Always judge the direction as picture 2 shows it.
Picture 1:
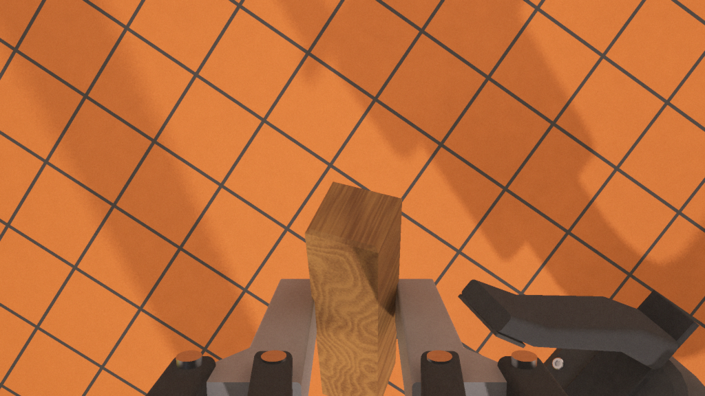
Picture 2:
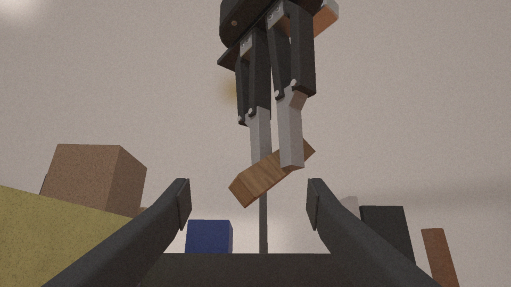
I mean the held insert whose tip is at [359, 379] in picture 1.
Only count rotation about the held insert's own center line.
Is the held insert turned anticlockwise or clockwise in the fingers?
Anticlockwise
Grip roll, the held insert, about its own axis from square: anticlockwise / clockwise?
Anticlockwise
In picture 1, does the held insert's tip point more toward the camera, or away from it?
Away
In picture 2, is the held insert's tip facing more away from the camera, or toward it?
Toward
